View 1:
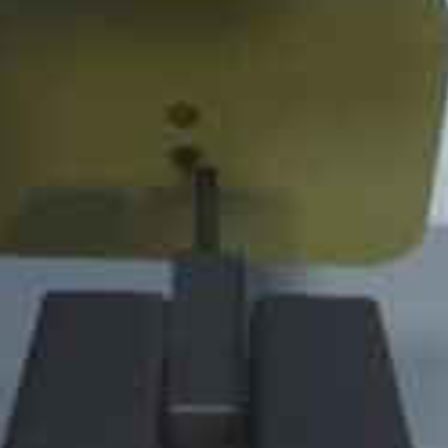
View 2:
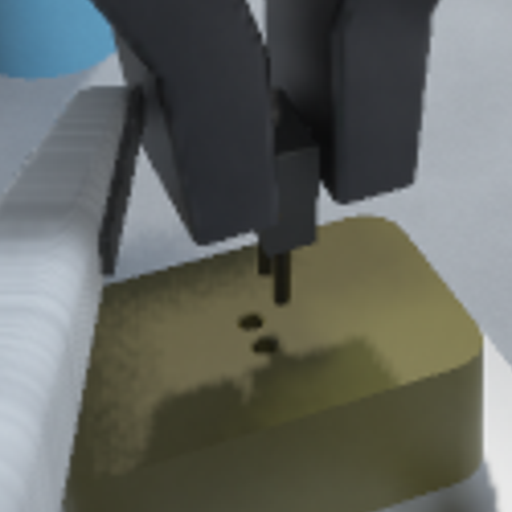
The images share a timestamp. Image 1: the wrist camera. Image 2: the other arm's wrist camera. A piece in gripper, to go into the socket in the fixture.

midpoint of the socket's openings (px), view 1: (182, 139)
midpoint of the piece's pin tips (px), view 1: (207, 190)
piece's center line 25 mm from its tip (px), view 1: (208, 435)
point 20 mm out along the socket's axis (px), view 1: (176, 283)
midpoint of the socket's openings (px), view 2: (257, 333)
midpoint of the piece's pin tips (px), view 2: (273, 285)
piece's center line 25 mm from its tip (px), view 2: (274, 128)
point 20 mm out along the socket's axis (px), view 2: (243, 198)
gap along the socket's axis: 7 mm
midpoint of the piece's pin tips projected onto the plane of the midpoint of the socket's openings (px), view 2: (278, 330)
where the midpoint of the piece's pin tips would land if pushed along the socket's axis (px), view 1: (207, 144)
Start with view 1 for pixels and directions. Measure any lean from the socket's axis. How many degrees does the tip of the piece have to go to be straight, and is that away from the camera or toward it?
10.3°, away from the camera
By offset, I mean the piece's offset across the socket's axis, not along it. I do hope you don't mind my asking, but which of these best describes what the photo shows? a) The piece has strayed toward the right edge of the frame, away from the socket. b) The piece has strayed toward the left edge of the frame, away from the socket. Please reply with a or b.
a
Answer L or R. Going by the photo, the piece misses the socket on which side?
R
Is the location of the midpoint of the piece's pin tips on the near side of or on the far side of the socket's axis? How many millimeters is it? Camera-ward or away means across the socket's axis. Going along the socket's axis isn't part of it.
far side, 1 mm
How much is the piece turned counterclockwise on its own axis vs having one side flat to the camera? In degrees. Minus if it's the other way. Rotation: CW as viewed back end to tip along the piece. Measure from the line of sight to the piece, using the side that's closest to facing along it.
-0.8
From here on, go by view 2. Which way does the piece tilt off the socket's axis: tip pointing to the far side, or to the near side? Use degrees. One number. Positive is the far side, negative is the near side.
9.6
